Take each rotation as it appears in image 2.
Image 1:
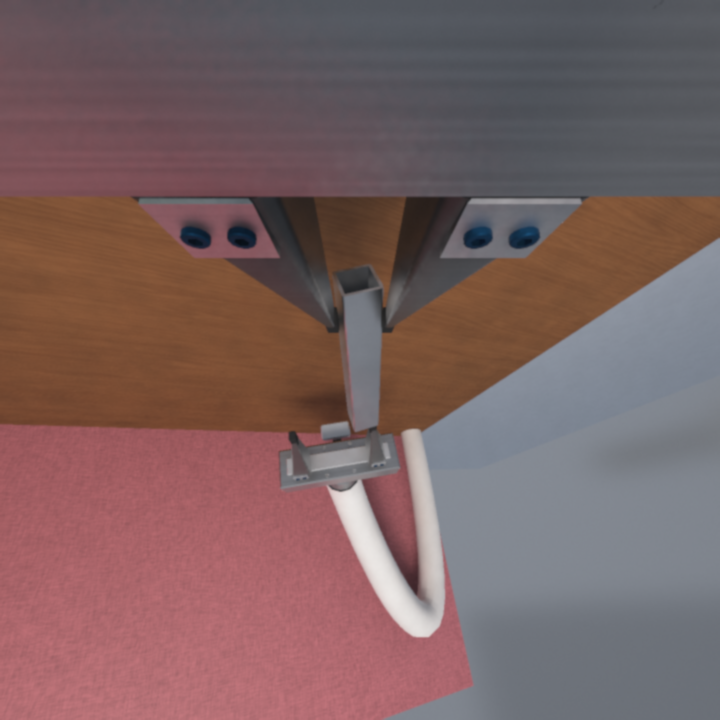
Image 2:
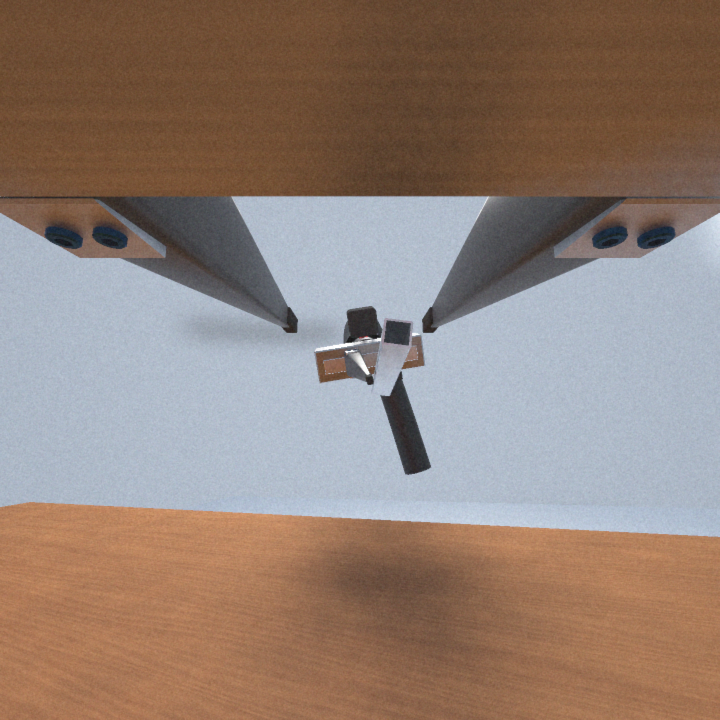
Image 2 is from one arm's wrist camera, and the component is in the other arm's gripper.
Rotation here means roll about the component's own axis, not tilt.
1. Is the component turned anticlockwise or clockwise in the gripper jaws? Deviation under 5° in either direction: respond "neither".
clockwise
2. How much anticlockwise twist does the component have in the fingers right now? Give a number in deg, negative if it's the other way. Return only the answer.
-17
